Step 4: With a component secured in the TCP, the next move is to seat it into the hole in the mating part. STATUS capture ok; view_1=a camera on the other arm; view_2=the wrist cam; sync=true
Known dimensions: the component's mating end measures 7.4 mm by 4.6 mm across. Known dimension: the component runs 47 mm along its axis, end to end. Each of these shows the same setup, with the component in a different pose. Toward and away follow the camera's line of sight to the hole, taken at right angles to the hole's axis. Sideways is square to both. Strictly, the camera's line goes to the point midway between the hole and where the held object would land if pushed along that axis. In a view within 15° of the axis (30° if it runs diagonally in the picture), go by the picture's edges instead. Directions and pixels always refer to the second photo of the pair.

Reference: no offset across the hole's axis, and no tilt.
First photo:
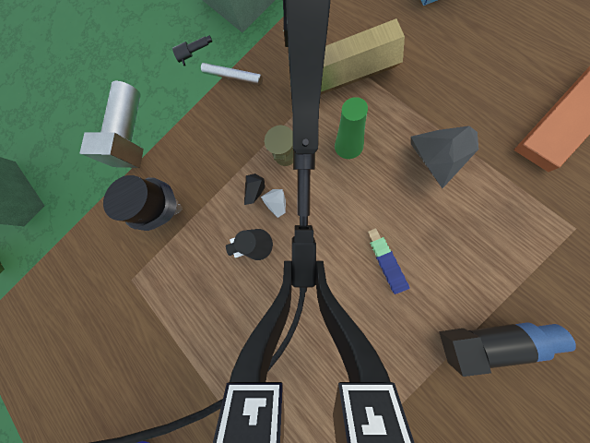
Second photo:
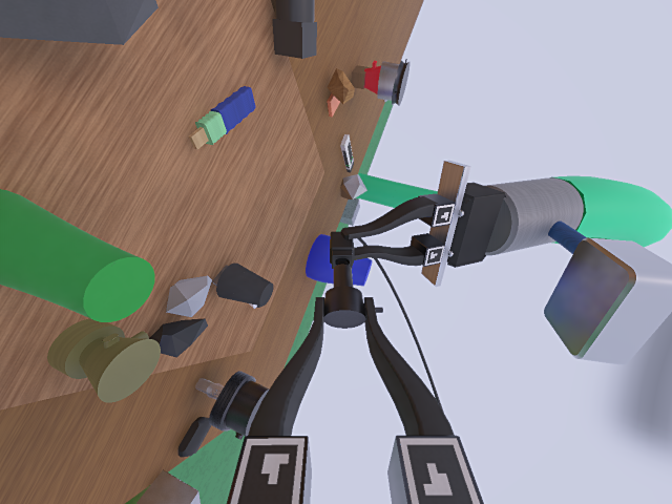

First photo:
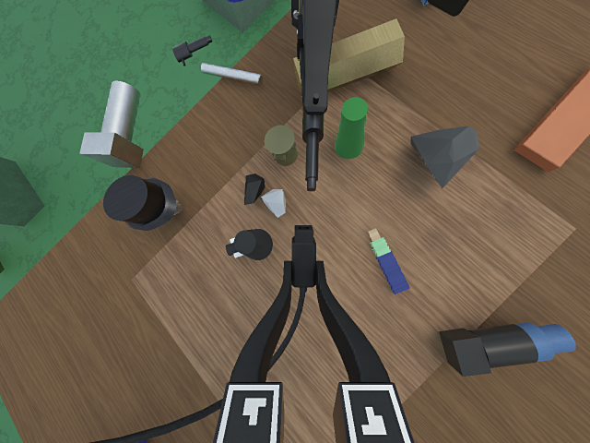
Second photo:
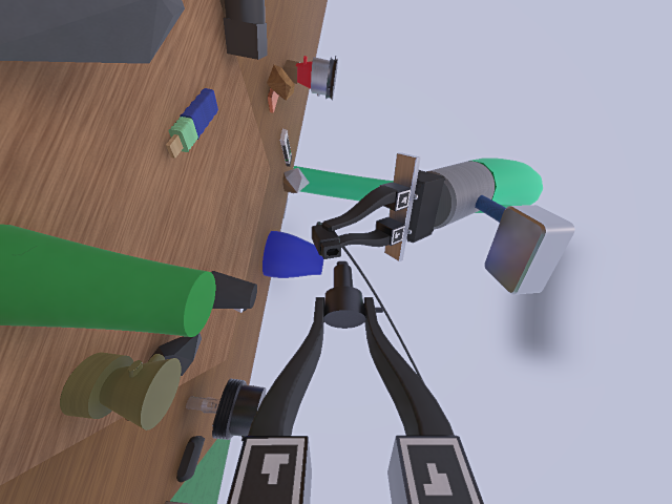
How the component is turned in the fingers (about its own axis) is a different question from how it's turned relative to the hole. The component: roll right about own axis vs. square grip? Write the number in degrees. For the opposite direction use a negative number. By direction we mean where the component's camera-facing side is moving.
0
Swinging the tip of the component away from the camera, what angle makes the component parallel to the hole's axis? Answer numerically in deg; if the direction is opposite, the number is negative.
-9
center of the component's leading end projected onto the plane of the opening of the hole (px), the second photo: (332, 247)
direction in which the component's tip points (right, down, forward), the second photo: [0.00, -0.50, 0.86]

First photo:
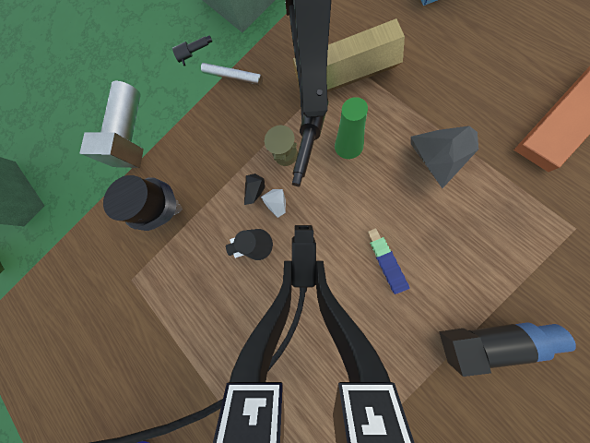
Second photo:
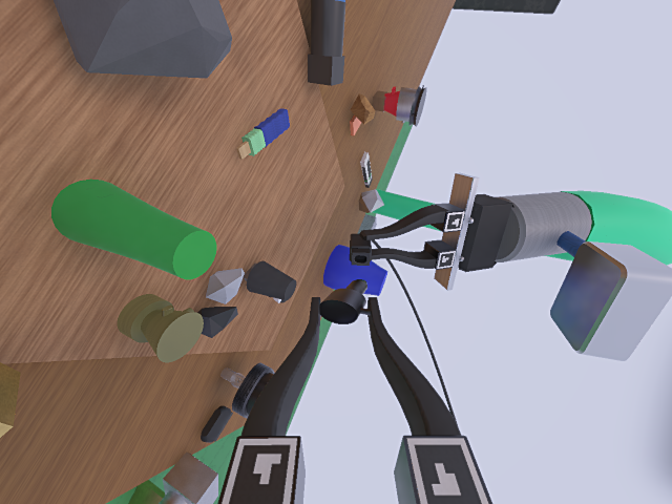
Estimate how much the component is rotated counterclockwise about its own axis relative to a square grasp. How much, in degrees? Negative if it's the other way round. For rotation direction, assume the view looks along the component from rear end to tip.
-3
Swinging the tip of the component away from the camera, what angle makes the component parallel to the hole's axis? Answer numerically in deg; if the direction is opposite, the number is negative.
-16
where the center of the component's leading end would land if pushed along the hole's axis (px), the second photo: (360, 264)
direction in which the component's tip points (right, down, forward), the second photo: [0.32, -0.18, 0.93]
